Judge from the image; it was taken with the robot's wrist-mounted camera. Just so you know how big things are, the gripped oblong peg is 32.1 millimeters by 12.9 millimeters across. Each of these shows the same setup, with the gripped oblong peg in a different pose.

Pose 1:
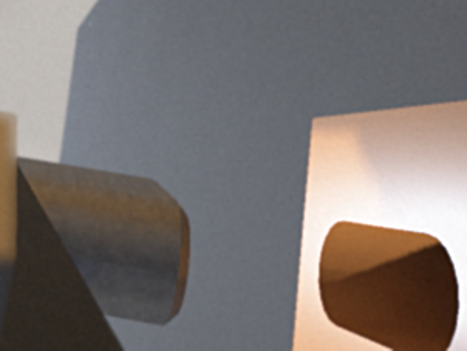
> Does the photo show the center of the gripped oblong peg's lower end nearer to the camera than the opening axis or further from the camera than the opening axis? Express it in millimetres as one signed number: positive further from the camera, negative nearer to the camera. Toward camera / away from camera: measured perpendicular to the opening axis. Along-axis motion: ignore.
0

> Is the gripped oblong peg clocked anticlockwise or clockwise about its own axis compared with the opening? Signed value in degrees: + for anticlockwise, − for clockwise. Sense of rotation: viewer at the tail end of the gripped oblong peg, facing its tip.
-6

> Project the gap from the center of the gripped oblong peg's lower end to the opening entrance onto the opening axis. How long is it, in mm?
25 mm

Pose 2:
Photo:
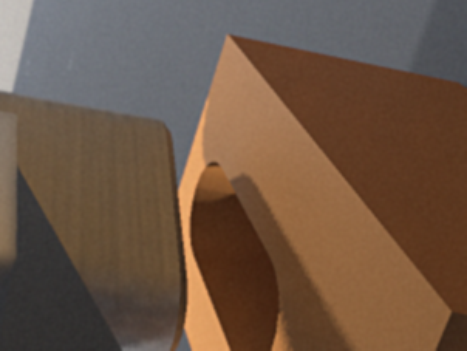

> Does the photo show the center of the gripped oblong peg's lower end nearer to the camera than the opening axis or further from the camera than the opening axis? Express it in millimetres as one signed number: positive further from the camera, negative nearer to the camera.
2

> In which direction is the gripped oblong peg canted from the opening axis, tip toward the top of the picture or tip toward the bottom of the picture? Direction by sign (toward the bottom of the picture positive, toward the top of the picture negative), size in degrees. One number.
-1

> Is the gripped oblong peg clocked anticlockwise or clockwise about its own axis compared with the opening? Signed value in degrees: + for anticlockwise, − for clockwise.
-21

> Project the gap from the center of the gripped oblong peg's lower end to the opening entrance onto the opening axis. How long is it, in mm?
7 mm

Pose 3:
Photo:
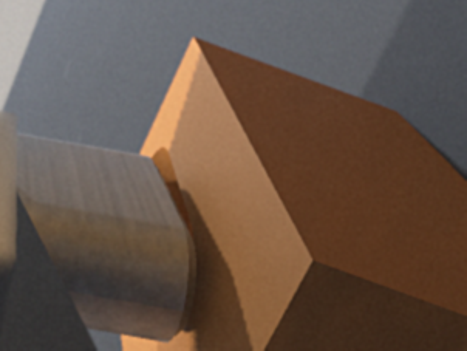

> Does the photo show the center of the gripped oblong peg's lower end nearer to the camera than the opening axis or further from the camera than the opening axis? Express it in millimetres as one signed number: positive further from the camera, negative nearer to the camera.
-9

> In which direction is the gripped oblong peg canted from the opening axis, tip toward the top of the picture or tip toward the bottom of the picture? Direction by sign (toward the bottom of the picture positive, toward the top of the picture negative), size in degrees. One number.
-10

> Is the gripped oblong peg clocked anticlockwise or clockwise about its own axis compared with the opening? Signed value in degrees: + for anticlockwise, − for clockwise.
6

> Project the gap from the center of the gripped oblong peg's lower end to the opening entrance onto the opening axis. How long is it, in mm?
2 mm

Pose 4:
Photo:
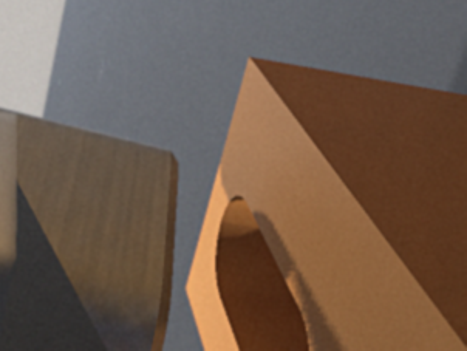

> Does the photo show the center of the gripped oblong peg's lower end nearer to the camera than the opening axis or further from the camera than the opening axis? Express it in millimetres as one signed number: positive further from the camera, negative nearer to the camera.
4

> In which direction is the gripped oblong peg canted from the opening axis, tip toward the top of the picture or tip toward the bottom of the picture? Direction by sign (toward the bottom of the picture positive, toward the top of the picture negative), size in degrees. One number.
5

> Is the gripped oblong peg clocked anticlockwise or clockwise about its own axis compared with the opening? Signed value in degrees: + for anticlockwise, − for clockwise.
-12

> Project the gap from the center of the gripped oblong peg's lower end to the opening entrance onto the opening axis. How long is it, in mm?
9 mm

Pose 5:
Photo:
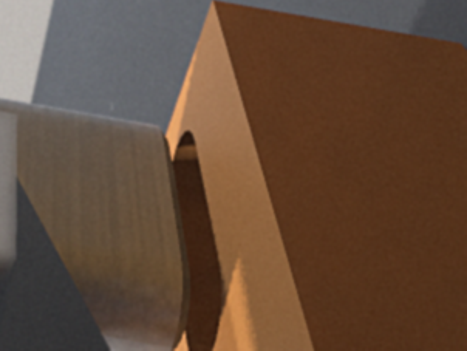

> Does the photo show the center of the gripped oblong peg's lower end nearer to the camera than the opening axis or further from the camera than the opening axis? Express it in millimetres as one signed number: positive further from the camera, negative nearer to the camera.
0

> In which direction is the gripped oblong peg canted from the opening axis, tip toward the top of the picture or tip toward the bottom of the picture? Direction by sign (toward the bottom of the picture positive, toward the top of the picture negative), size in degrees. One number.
0

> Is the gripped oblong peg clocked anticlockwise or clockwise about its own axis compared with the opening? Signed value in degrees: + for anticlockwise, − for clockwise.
0

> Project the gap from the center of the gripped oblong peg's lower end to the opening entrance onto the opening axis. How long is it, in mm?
3 mm

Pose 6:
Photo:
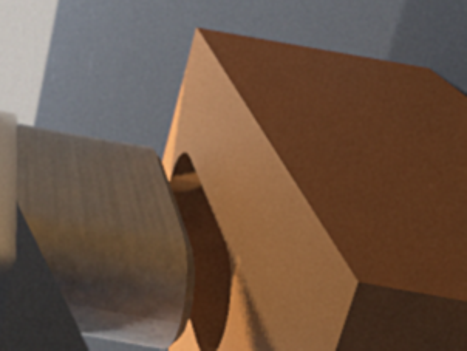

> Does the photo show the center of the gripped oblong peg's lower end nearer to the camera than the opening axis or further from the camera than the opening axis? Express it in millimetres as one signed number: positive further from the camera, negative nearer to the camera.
0

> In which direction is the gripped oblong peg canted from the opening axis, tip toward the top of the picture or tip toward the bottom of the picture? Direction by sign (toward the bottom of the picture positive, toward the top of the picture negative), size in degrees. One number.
0

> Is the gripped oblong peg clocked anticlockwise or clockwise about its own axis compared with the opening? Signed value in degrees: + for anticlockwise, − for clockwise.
0

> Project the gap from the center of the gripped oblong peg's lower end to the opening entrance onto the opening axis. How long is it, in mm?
3 mm

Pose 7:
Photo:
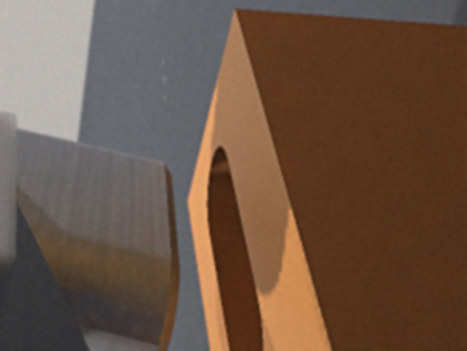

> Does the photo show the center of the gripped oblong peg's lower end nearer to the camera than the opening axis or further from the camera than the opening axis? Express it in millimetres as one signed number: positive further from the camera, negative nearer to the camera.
0

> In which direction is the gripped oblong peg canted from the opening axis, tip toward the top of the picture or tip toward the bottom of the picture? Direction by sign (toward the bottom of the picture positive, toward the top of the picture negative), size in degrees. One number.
8

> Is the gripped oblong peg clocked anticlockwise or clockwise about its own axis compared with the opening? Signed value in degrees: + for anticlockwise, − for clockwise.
18

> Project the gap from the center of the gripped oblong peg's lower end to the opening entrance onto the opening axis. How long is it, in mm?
7 mm

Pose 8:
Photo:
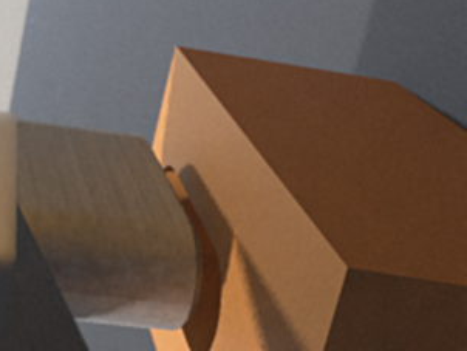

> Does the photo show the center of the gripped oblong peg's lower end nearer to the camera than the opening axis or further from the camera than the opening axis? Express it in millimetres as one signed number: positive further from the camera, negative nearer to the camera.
-2

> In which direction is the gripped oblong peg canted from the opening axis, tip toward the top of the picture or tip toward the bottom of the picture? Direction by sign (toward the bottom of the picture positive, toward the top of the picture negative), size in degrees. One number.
-2

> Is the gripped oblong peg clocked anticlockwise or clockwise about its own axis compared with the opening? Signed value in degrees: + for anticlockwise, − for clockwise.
-3

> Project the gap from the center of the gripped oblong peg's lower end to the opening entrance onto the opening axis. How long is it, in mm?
3 mm
